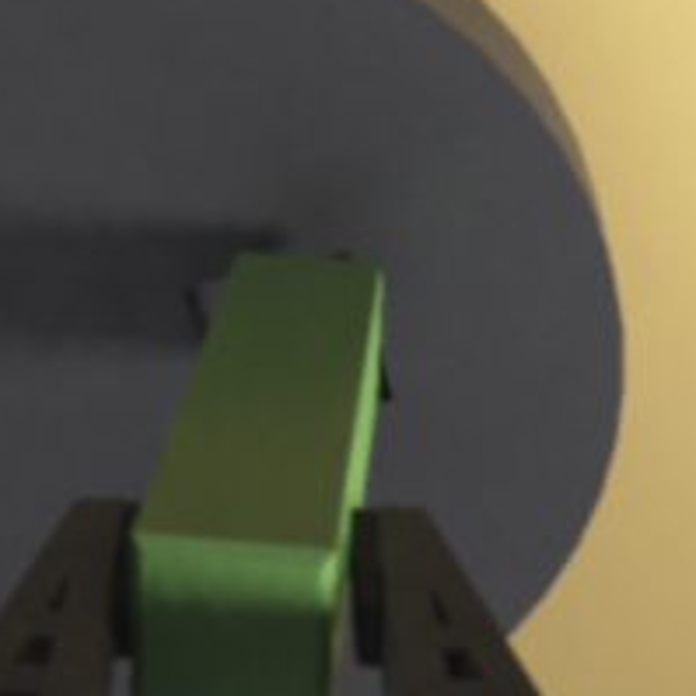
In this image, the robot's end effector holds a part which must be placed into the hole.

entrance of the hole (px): (288, 344)
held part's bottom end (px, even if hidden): (308, 320)
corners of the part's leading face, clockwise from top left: (248, 257), (372, 266), (368, 383), (245, 374)
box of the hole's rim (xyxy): [182, 251, 393, 434]
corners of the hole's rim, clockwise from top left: (182, 288), (349, 251), (393, 400), (230, 434)
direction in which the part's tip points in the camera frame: [0.16, -0.22, 0.96]
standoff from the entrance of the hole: 8.1 mm
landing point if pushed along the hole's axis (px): (311, 284)
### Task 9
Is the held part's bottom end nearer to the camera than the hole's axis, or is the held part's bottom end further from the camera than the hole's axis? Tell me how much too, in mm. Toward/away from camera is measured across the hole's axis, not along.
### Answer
nearer, 7.5 mm
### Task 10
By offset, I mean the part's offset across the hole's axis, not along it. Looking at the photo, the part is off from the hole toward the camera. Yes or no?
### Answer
Yes
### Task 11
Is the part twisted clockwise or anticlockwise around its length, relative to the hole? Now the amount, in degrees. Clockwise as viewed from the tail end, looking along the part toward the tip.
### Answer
clockwise, 17 degrees
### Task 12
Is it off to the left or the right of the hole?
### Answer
right
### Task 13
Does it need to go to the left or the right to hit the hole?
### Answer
left
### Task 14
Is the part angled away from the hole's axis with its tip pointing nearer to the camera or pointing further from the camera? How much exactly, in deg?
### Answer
further, 7 degrees
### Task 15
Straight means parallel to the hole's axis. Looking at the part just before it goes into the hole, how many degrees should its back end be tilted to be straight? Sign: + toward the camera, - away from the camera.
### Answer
-7°
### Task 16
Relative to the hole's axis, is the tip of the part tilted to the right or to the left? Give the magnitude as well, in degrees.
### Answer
right, 3 degrees
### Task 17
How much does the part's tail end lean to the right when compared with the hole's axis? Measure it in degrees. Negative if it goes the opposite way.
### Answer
-3
